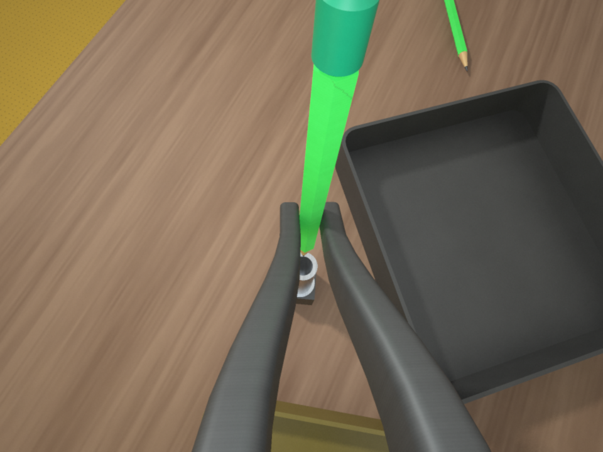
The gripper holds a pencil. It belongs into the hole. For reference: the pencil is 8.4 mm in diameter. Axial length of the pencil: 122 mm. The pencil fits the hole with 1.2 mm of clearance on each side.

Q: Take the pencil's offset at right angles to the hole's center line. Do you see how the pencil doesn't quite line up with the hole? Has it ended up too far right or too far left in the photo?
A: It's ended up too far left.
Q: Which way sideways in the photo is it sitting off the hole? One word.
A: left
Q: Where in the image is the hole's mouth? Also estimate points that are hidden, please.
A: (303, 265)
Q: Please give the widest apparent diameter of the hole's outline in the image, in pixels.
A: 20 px
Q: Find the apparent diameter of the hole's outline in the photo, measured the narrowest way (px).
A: 19 px
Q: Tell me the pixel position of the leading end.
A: (303, 255)
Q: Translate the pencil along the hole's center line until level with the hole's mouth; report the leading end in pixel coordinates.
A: (301, 266)
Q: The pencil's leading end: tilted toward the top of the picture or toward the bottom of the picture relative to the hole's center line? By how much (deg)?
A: 0°
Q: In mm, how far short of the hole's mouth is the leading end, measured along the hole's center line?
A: Hard to tell from nearly end-on: probably 11 to 29 mm. A look from the side would settle it.
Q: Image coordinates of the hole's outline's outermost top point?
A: (303, 256)
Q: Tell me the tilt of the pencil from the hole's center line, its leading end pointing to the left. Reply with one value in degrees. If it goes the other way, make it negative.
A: 0
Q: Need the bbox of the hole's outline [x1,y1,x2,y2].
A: [293, 256, 312, 275]
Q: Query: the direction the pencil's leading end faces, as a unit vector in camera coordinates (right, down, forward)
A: [-0.04, 0.37, 0.93]
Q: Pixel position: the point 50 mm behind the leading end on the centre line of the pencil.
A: (310, 212)
